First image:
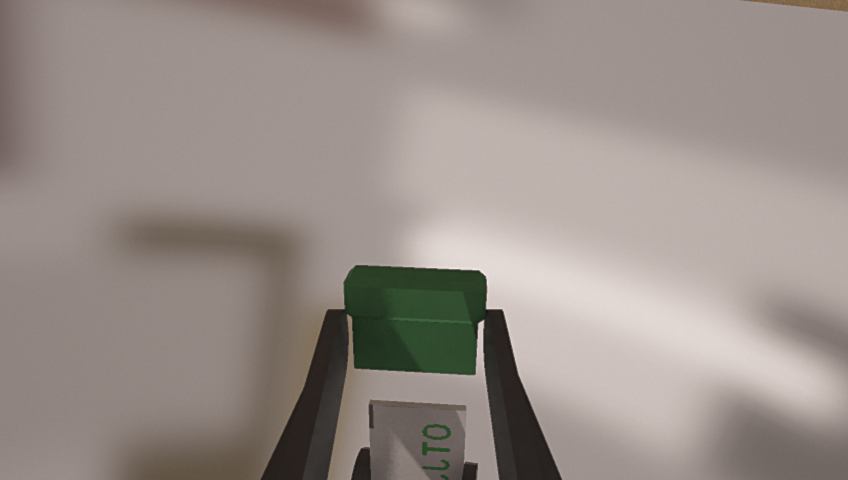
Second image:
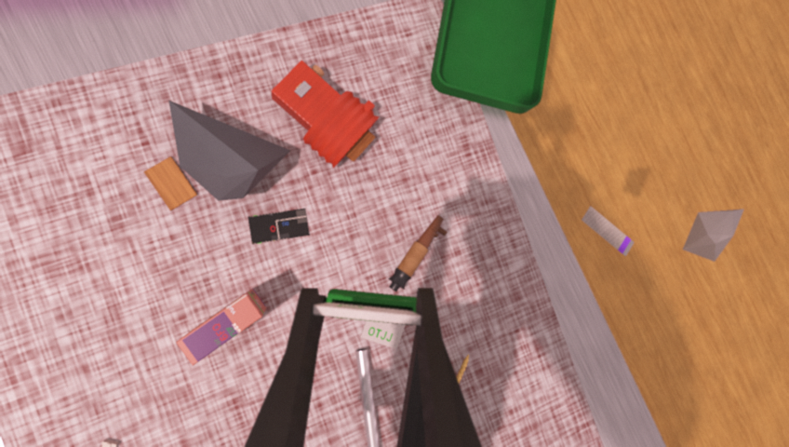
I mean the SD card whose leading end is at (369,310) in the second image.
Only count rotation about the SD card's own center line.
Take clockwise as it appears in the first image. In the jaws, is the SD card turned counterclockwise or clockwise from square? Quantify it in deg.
6° counterclockwise
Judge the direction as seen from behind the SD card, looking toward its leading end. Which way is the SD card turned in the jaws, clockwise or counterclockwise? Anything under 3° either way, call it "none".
clockwise
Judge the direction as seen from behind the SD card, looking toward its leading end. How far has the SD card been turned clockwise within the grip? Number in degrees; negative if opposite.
+6
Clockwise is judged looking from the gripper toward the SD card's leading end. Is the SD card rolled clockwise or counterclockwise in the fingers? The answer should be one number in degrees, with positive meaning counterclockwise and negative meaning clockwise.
-6
